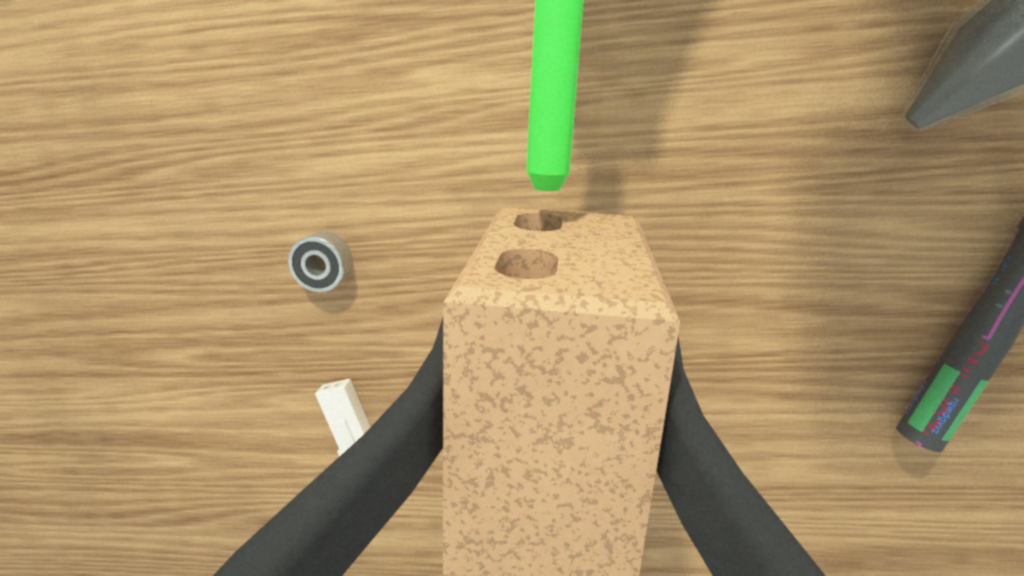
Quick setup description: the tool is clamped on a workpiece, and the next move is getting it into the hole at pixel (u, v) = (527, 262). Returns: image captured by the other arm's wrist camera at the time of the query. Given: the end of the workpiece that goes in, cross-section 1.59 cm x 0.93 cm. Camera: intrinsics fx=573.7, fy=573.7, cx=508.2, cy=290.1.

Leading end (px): (547, 187)
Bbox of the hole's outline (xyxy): [494, 248, 558, 279]
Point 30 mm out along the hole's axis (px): (537, 80)
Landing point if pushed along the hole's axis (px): (544, 221)

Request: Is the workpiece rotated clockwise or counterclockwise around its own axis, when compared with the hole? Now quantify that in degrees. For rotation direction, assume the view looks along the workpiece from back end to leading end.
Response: Counterclockwise, 1°

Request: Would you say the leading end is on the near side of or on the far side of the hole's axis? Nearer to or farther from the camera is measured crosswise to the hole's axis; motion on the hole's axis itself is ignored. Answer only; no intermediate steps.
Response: Far side

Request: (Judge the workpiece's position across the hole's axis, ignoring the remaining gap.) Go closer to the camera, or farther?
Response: Closer.
